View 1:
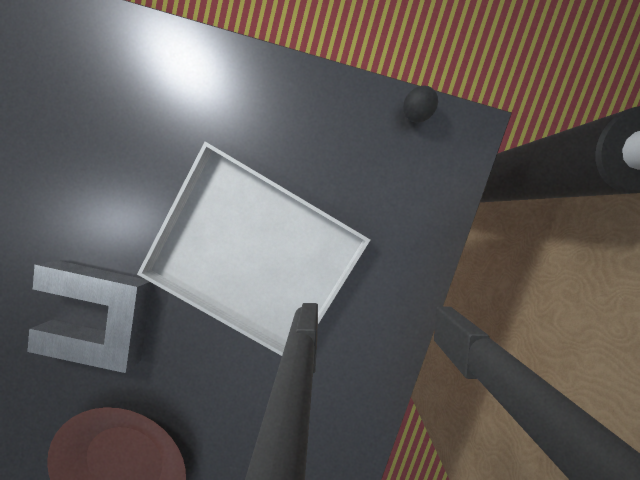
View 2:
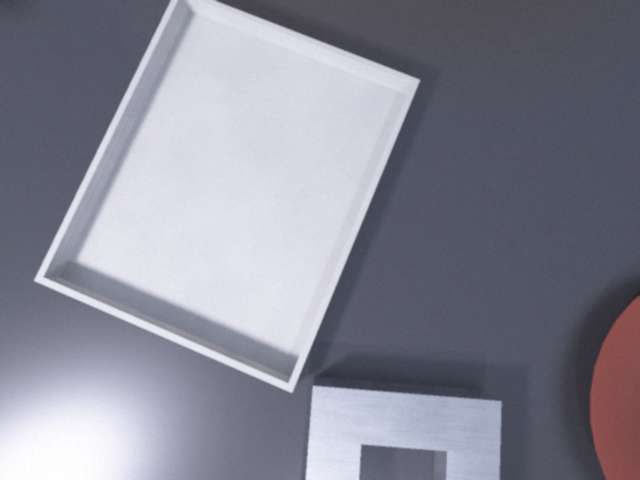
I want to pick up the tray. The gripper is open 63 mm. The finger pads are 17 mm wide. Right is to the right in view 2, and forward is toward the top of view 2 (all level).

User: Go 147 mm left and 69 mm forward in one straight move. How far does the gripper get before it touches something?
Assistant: All the way
